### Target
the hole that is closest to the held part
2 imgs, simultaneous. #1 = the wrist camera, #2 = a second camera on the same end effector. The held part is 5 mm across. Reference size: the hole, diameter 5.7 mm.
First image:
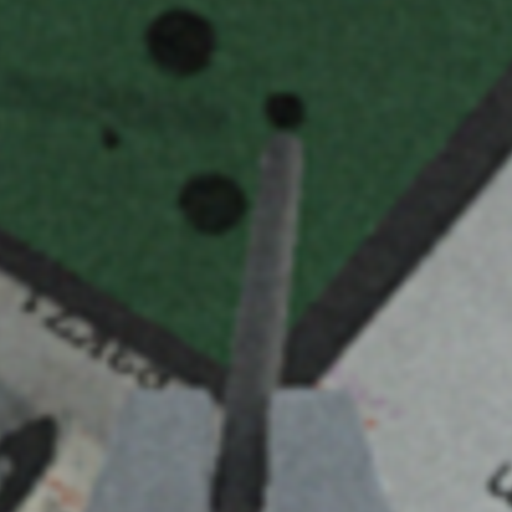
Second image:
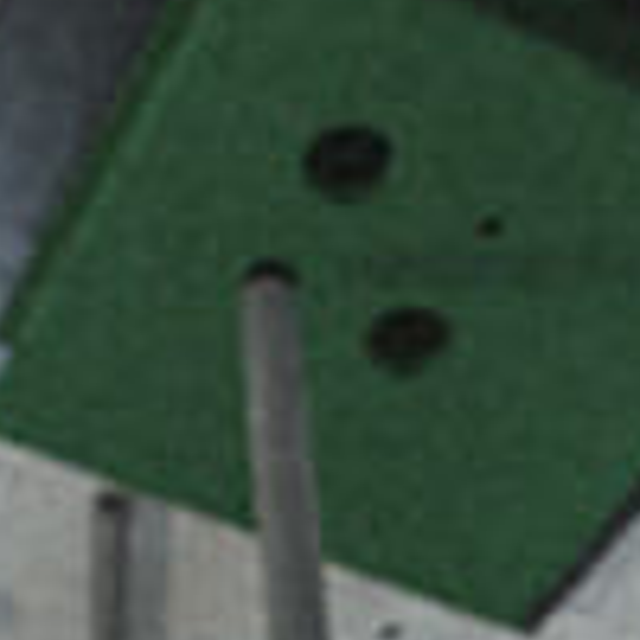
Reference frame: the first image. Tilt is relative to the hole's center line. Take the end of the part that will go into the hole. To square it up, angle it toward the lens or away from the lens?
Away from the lens
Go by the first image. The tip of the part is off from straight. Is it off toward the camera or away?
toward
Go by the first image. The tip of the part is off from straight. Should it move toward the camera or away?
away
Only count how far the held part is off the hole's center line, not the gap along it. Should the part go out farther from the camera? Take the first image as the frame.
No
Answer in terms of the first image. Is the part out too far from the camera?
Yes
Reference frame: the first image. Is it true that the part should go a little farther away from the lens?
No
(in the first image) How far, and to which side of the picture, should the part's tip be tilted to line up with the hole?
4° to the left
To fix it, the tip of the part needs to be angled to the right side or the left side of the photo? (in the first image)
It needs to be angled to the left side.
